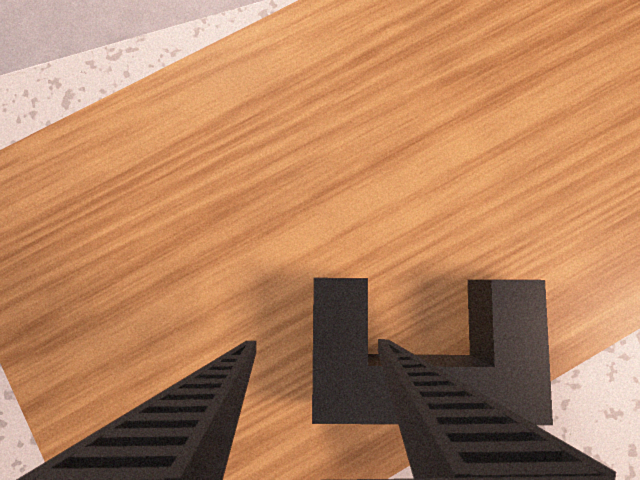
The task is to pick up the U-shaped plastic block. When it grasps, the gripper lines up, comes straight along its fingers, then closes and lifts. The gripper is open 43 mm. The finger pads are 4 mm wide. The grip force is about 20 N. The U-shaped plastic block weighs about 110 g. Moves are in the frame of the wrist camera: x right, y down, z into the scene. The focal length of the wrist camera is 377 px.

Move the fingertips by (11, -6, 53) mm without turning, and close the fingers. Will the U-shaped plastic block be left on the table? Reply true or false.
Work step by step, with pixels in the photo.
Open fingertips: (295, 303) and (382, 302)
Their height above the table: 9 mm
Way in: clear.
The fingers overlap it by 19 mm from their tips.
Width at the pads: 23 mm
Once gripped, the pads press on it head-on.
Weight: about 110 g
Center of mass: (422, 357)
The pads can hold that.
Answer: false
